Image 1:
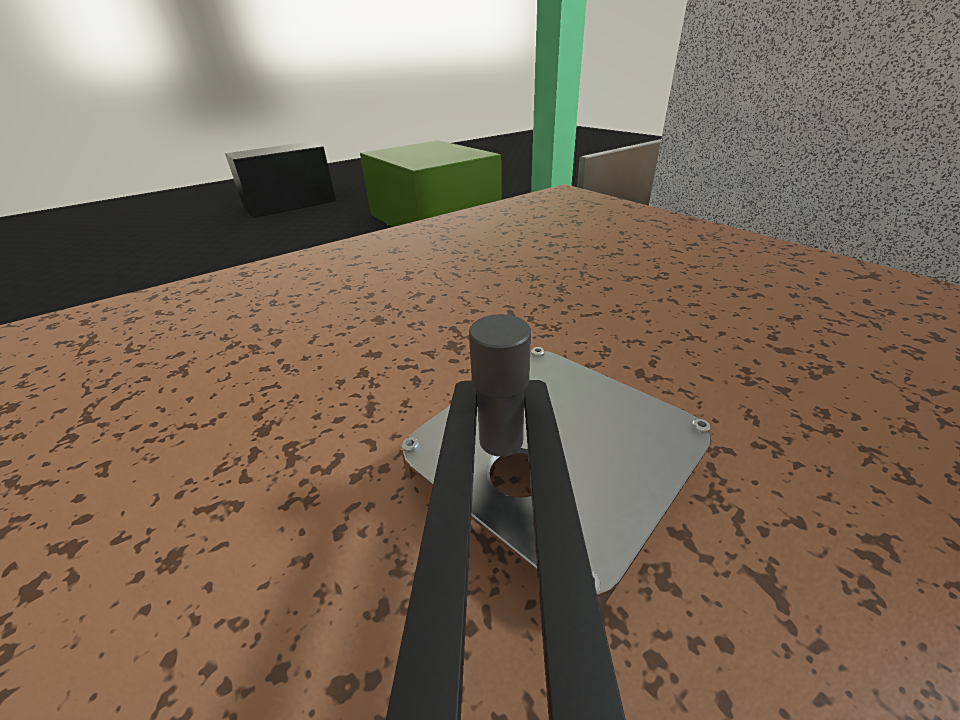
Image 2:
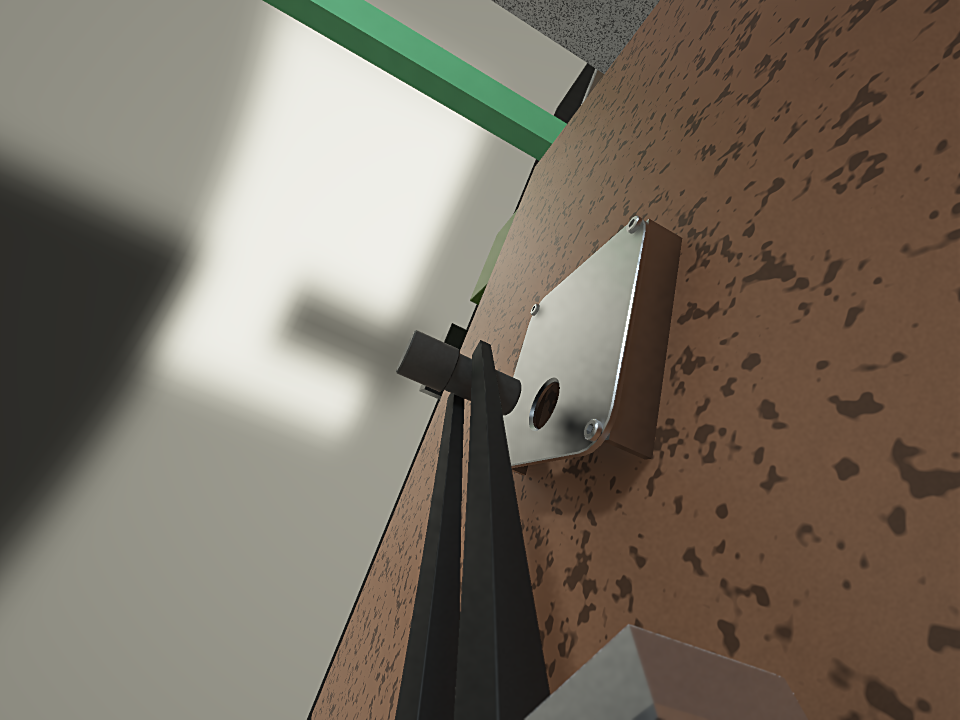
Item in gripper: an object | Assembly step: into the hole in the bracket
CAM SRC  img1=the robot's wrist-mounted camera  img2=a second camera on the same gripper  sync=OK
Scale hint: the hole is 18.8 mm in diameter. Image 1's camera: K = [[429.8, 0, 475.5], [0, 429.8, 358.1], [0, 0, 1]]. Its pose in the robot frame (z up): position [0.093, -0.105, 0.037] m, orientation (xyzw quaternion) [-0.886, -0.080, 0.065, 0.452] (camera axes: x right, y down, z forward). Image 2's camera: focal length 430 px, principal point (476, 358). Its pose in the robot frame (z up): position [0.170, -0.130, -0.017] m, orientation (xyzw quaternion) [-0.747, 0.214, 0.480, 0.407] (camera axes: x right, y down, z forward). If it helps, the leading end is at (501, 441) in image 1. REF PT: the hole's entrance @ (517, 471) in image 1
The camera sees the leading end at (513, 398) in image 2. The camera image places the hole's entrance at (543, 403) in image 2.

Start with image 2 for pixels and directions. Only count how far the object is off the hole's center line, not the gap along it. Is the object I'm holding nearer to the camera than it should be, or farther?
It's farther than it should be.

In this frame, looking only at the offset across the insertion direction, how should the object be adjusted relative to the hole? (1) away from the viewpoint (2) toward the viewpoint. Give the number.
2
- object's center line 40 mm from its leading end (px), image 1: (499, 340)
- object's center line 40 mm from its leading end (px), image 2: (415, 355)
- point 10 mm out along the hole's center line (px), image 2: (520, 393)
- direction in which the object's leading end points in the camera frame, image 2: [0.89, 0.40, 0.21]
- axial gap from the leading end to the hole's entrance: 9.5 mm
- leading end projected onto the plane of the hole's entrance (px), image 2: (534, 407)
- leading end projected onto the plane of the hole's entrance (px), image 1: (501, 460)
